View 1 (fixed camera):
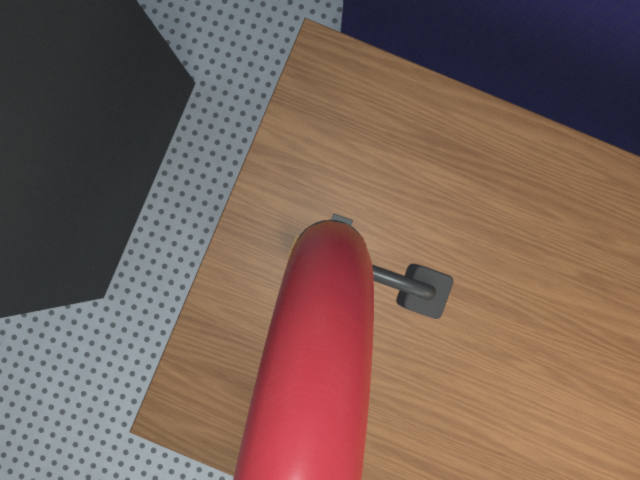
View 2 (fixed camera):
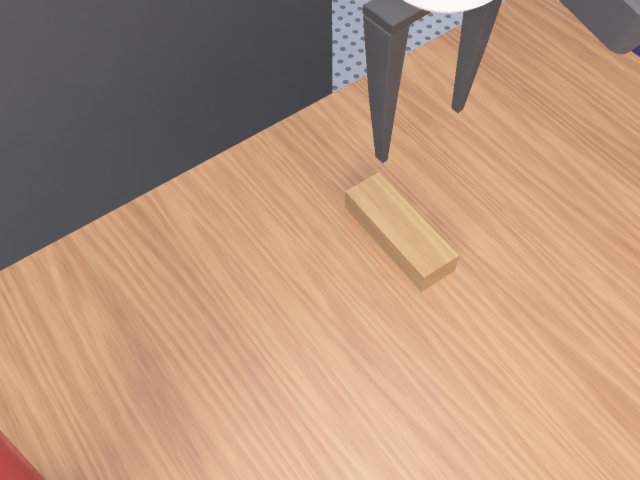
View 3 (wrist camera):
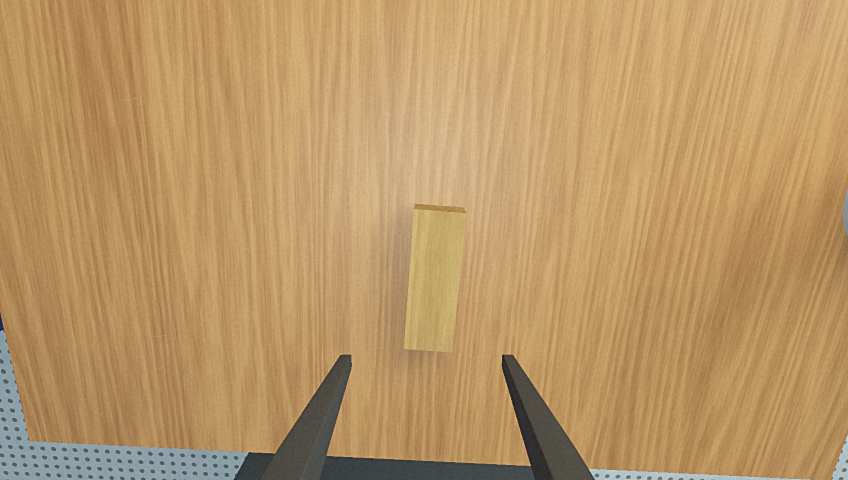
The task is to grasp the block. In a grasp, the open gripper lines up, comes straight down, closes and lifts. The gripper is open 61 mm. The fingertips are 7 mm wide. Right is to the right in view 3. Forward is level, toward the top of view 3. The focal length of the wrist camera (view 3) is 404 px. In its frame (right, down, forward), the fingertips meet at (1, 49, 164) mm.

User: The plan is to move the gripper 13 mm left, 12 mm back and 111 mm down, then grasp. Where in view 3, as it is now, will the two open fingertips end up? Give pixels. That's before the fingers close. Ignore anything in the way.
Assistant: (362, 288) and (451, 288)

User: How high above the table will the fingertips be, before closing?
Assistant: 3 mm

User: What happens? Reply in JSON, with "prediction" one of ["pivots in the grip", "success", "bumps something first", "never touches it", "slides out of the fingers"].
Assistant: {"prediction": "bumps something first"}
